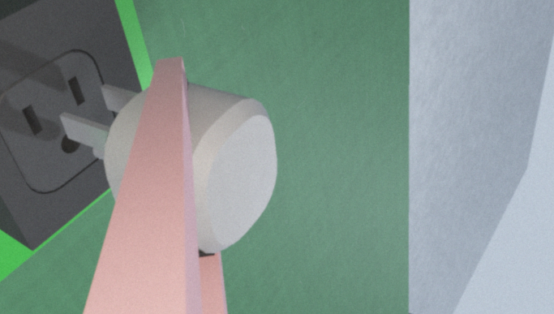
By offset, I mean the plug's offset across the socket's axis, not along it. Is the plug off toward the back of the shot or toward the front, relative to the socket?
Toward the back
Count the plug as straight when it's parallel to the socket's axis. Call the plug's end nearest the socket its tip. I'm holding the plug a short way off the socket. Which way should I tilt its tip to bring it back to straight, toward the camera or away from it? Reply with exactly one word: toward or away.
away
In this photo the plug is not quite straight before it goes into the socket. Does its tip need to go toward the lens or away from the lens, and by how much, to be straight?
Away from the lens, 2°
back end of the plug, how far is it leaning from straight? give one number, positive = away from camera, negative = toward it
+2°
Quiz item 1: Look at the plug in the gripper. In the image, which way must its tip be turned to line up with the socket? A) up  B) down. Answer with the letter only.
A
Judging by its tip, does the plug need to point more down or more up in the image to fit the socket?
up
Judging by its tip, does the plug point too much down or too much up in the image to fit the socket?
down
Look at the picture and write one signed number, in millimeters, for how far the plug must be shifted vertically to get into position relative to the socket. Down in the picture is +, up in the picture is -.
+2 mm
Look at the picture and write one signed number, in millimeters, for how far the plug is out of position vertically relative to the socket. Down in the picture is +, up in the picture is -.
-2 mm
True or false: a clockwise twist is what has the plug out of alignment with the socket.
True
